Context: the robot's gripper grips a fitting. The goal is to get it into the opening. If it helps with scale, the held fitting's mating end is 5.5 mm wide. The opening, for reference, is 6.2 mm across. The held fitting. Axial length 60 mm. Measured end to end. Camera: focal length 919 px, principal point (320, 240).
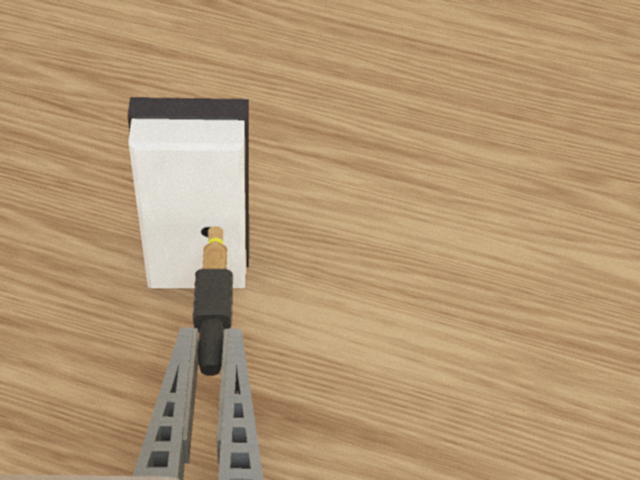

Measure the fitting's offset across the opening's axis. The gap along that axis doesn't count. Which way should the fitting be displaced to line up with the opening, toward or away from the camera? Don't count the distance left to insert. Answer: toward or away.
away
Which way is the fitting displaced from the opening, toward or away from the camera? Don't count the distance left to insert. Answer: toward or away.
toward
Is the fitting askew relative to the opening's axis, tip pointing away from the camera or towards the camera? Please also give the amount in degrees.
0°
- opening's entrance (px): (209, 232)
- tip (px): (216, 230)
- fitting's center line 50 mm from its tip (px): (211, 343)
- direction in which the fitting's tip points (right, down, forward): [-0.05, -0.74, 0.67]
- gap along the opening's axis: 1.8 mm
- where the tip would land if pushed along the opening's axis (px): (216, 227)
